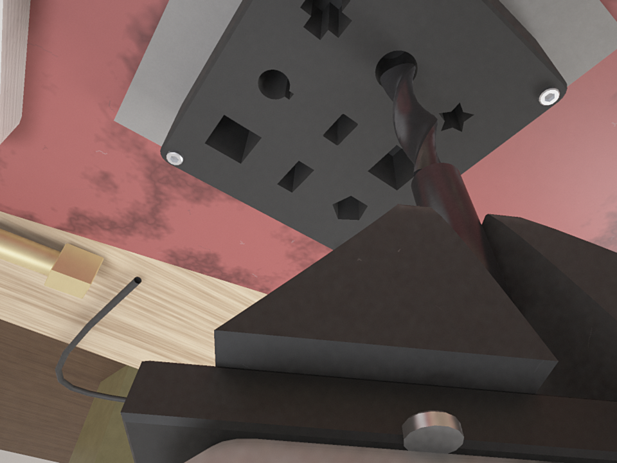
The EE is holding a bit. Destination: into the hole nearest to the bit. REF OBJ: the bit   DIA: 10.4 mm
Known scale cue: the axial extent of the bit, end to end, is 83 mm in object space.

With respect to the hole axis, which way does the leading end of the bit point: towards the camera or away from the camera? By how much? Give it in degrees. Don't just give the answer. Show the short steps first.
If it were straight, the bit would be seen about 28° from end-on
It's seen about 31° from end-on
Its rear end leans 31 - 28 = 3° away from the camera, so its leading end points towards the camera
Final answer: 3 deg towards
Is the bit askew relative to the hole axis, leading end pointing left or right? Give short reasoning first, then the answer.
Leading end at (397, 73)
50 mm back along its center line: (439, 193)
If it were straight, that would be at (418, 190)
The difference has a component of 20.4 px right
At about 5.01 px/mm, that's 20.4 / 5.01 = 4.1 mm
Its rear end leans asin(4.1 / 50) = 5° that way, so its leading end points left
Final answer: left
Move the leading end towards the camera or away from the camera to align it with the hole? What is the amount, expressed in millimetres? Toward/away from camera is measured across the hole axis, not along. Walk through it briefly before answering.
Leading end at (397, 73), hole at (396, 71)
Gap along the axis ≈ 2.7 mm
Pushed straight in, it lands at (396, 68)
Its miss has a component of 2.2 px towards the camera
Scale that way ≈ 3.21 px/mm
Offset = 2.2 / 3.21 = 0.7 mm
Final answer: 0.7 mm away
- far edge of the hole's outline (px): (399, 89)
